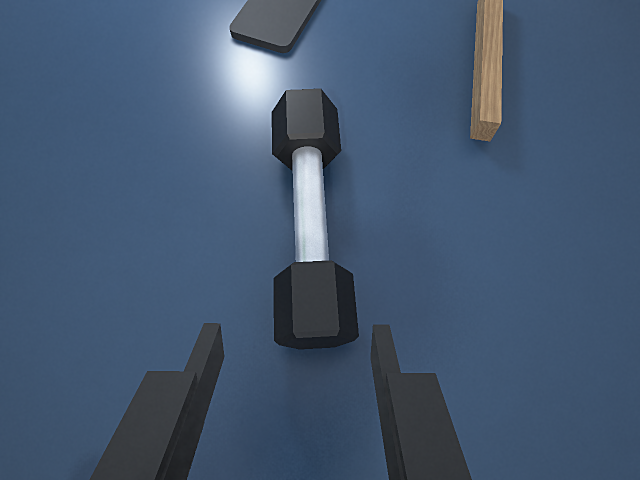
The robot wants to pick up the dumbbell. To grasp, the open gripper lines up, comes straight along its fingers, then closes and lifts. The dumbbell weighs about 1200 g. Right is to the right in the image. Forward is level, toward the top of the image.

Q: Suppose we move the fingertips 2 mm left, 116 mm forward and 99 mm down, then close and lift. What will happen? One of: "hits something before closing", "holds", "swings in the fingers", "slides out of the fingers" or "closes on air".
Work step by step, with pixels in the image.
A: Open fingertips: (262, 210) and (345, 211)
Their height above the table: 21 mm
Way in: clear.
The fingers overlap it by 35 mm from their tips.
Width at the pads: 24 mm
Once gripped, the pads press on it head-on.
Weight: about 1200 g
Center of mass: (309, 210)
The pads can hold that.
Answer: holds
